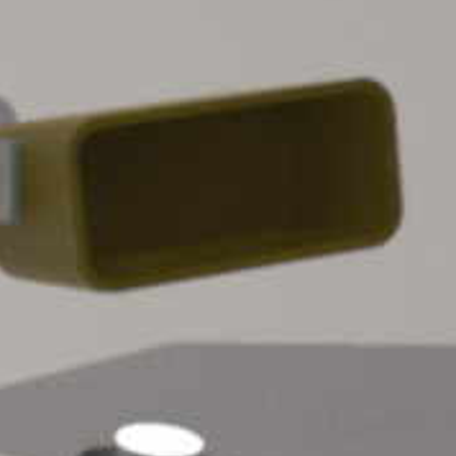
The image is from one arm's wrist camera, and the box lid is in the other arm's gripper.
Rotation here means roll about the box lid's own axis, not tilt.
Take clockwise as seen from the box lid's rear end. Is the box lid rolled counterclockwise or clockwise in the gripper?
Clockwise
